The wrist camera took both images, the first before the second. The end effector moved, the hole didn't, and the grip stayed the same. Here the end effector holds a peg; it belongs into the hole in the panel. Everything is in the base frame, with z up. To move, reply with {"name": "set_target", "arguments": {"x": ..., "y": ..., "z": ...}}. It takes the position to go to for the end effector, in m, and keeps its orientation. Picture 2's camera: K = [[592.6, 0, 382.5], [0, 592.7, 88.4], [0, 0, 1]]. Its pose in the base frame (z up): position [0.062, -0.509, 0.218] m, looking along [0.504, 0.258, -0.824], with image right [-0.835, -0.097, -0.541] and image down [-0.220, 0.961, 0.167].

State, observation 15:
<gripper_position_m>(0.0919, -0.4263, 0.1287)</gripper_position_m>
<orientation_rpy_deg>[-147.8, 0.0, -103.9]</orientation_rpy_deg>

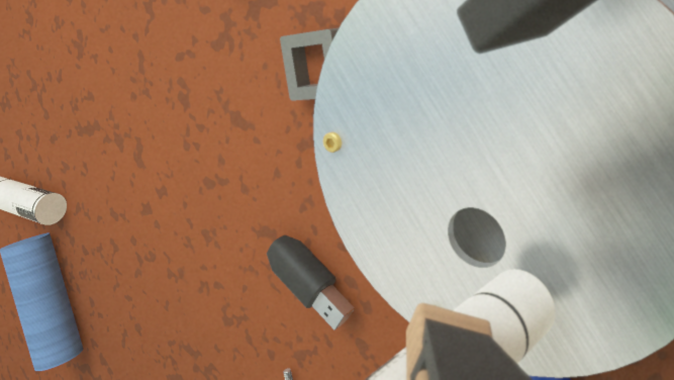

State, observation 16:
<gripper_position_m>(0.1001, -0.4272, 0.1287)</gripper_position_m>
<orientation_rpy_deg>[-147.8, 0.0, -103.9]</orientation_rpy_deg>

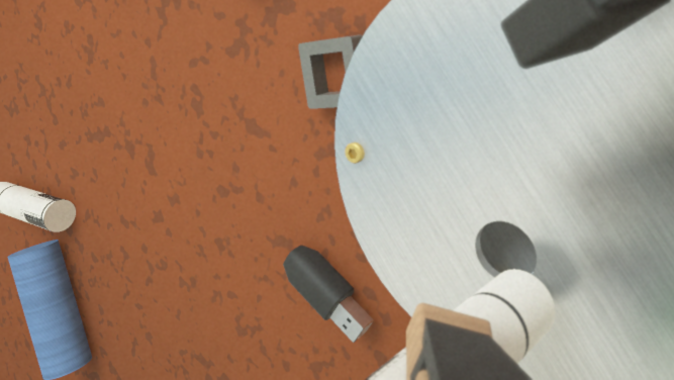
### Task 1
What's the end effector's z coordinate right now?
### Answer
0.1287 m
